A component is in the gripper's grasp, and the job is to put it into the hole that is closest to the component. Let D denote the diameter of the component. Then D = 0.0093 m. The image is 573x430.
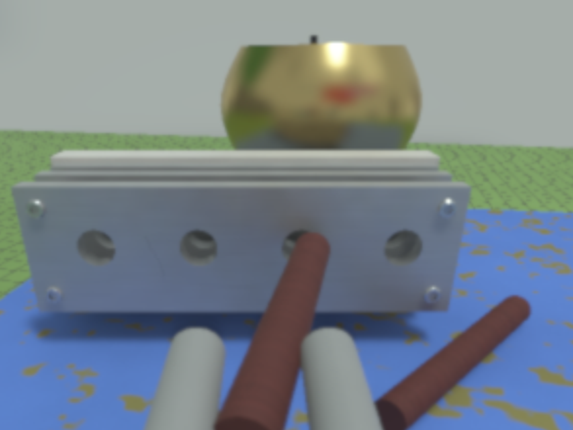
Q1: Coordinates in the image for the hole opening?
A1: [300, 248]
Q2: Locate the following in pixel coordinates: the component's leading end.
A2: [312, 249]
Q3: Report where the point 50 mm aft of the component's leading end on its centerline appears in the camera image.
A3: [279, 343]
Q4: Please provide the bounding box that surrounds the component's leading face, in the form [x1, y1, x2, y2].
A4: [295, 232, 330, 266]
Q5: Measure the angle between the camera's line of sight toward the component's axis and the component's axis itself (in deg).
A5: 20°
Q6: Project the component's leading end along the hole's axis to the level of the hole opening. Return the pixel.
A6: [311, 244]
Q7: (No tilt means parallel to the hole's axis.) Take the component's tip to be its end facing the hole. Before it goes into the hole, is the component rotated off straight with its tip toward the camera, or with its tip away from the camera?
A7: It's rotated with its tip away from the camera.
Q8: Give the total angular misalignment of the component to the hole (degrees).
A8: 12°
